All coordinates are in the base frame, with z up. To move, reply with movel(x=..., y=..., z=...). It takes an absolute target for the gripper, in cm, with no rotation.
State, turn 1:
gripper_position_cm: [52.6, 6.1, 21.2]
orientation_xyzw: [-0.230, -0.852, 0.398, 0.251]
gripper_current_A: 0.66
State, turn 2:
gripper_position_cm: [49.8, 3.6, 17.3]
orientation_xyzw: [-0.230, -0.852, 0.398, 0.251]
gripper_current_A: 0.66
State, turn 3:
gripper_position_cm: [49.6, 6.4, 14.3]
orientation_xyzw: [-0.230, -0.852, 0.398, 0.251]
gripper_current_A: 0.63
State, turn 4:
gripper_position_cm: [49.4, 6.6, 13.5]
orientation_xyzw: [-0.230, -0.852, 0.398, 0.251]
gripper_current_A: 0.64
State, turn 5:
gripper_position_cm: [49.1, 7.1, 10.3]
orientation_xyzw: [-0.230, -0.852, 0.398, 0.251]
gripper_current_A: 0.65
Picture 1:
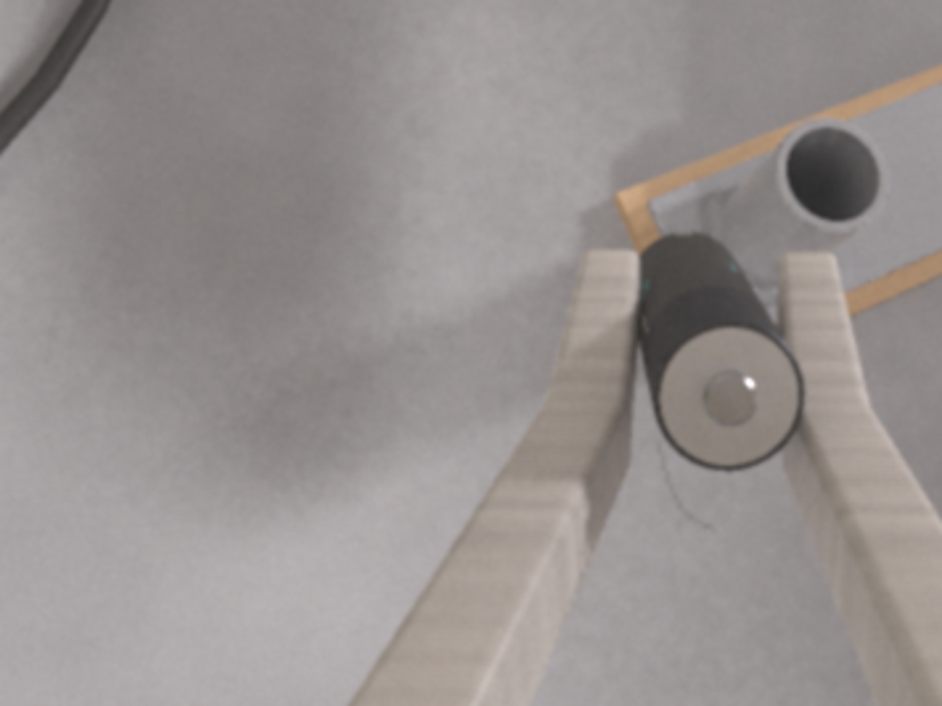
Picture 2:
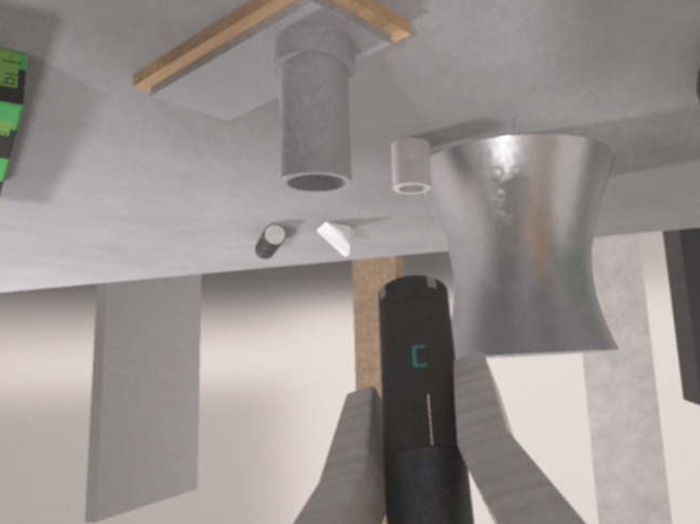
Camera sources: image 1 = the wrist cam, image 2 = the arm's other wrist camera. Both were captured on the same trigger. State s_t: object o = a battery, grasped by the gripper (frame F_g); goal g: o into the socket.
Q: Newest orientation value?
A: [-0.230, -0.852, 0.398, 0.251]

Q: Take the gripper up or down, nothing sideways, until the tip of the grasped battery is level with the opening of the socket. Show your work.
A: Now at [49.1, 7.1, 10.3]
Move by [0.0, 0.0, -3.5]
x: 49.1 + 0.0 = 49.1
y: 7.1 + 0.0 = 7.1
z: 10.3 - 3.5 = 6.8
Answer: movel(x=49.1, y=7.1, z=6.8)
